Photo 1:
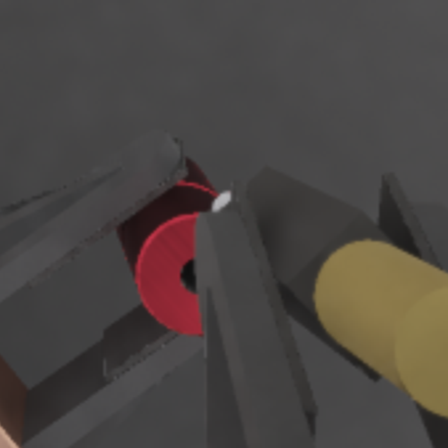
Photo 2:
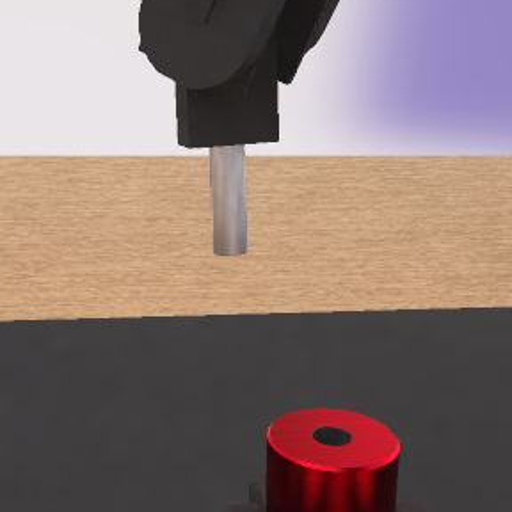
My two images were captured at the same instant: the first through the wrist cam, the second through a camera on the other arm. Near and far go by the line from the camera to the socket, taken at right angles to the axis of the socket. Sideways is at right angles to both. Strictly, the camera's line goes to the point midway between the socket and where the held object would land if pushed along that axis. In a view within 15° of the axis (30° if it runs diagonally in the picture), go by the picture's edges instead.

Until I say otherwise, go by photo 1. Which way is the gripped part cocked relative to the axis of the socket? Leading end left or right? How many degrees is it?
left, 7 degrees

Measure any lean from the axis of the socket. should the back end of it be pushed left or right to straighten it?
left

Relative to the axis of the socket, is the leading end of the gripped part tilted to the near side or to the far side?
far side

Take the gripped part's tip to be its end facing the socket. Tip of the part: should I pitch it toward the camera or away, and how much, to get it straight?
Toward, 2°

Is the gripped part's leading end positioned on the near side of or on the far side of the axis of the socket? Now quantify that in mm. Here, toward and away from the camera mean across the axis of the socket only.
near side, 13.2 mm

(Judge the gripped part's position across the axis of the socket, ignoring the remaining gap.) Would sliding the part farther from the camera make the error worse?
No

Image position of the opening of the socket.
(199, 275)

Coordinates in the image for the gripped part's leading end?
(231, 210)

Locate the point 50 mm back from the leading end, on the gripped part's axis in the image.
(405, 319)

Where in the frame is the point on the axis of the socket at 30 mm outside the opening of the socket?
(244, 362)

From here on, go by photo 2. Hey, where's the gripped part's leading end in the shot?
(230, 252)

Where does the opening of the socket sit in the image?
(332, 436)

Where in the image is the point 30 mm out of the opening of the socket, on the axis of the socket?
(342, 218)

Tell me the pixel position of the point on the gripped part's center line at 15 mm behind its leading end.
(226, 141)

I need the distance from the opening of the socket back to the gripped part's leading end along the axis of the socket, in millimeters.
23.1 mm

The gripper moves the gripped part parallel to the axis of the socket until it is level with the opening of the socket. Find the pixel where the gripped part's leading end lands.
(229, 405)

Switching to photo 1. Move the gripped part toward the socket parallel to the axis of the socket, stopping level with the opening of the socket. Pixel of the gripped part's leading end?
(198, 163)

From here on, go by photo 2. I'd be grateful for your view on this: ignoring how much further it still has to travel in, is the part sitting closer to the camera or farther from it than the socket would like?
farther

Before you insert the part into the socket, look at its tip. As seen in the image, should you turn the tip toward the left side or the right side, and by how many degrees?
The left side, 3 degrees

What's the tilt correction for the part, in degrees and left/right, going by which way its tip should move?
3° left
